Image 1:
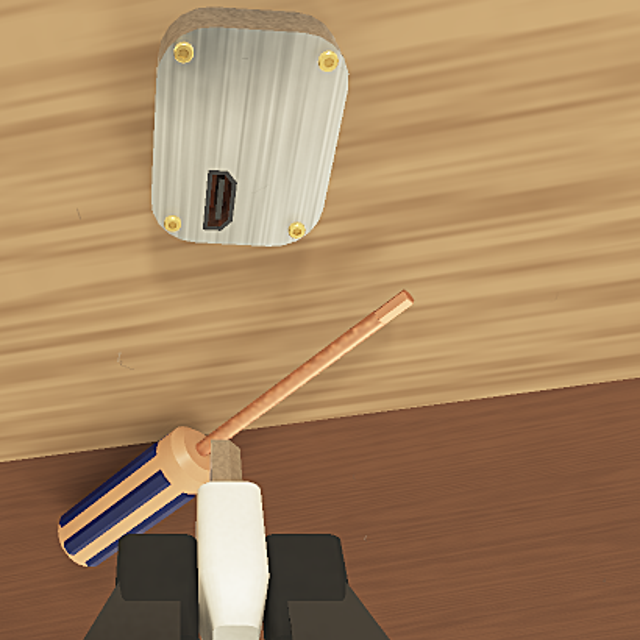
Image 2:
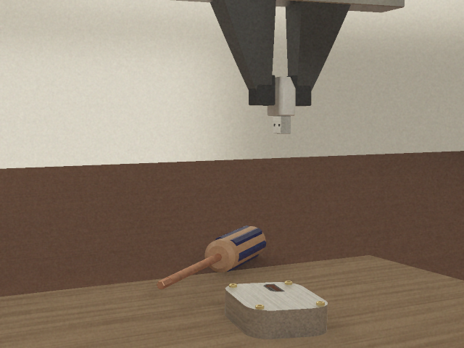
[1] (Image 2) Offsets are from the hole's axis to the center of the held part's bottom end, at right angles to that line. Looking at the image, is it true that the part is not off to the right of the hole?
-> No

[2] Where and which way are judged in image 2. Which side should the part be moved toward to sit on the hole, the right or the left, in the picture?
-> left

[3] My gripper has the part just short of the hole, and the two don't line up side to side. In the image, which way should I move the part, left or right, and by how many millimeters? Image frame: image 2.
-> Left, 1.7 mm

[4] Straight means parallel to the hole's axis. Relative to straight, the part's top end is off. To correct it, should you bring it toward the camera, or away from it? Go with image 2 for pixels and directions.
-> toward

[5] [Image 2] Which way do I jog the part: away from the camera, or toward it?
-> toward

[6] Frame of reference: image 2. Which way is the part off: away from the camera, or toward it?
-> away

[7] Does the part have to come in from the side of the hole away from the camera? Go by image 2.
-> Yes
